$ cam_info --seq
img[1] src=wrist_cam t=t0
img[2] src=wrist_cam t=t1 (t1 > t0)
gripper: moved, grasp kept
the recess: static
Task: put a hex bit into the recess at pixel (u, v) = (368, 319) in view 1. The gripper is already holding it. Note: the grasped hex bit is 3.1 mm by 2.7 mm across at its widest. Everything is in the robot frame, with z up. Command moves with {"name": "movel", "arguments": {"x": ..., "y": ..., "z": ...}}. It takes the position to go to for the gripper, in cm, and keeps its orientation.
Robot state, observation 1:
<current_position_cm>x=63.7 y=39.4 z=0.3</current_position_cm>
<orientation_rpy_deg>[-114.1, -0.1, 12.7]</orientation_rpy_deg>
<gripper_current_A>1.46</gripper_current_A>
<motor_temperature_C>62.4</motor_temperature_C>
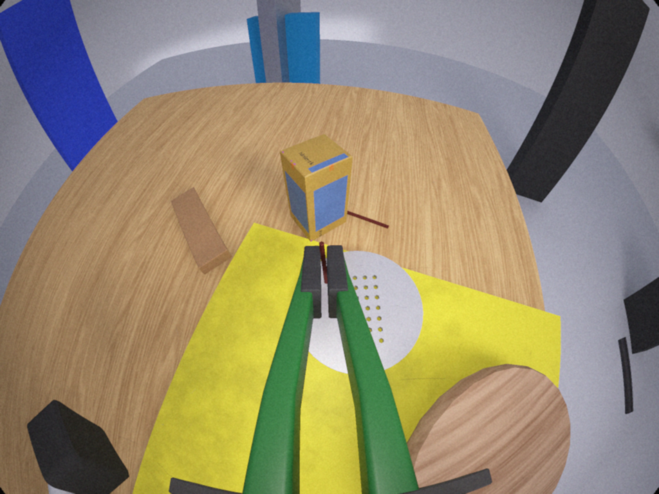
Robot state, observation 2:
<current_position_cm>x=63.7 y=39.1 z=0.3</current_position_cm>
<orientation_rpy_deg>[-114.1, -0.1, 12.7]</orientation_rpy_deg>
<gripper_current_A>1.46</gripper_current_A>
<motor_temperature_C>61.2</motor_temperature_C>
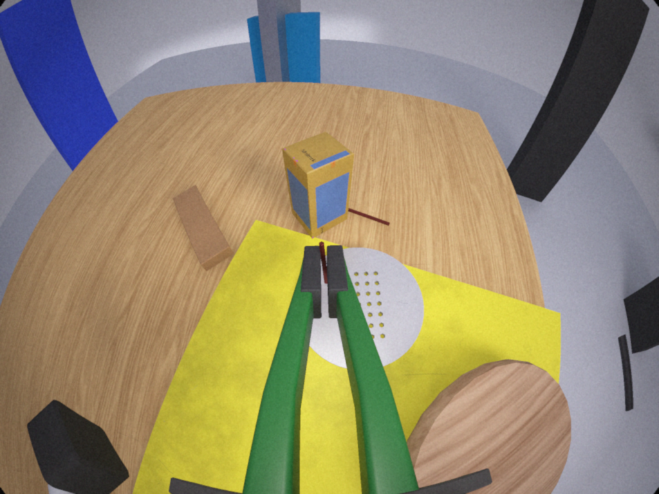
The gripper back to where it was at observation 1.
{"name": "movel", "arguments": {"x": 63.7, "y": 39.4, "z": 0.3}}
